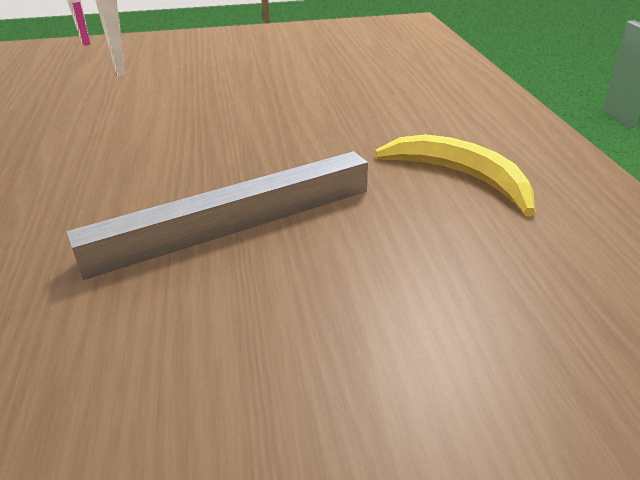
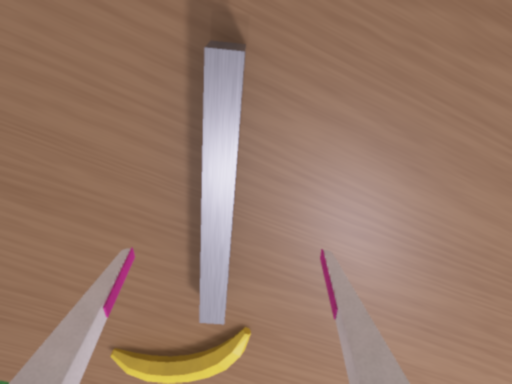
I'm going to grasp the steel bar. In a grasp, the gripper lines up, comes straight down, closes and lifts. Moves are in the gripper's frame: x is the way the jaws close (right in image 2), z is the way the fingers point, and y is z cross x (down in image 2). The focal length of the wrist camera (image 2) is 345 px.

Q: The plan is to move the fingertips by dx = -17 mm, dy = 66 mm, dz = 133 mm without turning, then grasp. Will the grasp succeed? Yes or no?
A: Yes
